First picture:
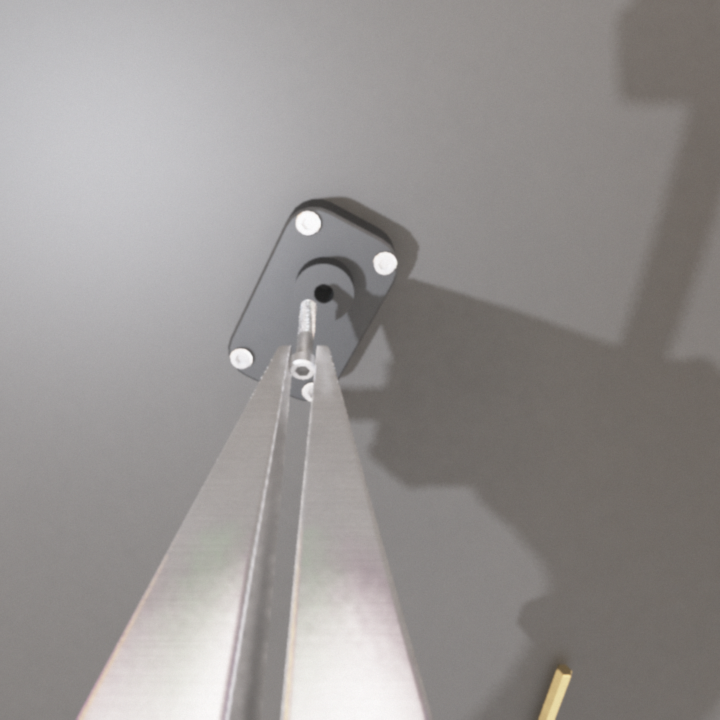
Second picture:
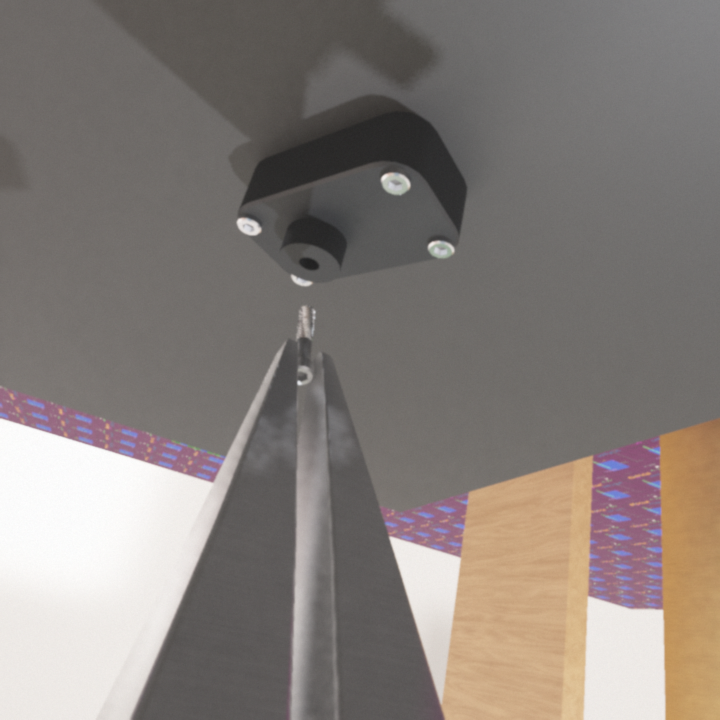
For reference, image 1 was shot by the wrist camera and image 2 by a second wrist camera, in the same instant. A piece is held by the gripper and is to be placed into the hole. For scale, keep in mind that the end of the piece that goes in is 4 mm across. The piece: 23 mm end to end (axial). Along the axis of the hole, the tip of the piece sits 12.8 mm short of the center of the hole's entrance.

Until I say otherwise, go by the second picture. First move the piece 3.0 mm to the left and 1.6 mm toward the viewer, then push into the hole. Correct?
Not yet. Tilt the piece's tail end 7° to the left and 21° away from the viewer, pivoting on its tip. Then make that move, and slide it straight in.
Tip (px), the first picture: [308, 305]
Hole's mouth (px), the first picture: [323, 293]
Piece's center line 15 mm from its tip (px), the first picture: [304, 346]
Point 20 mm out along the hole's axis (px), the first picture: [320, 317]
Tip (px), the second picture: [307, 310]
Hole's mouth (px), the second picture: [309, 264]
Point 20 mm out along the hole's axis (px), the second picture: [289, 328]
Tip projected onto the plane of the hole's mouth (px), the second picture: [319, 270]
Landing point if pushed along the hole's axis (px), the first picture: [311, 291]
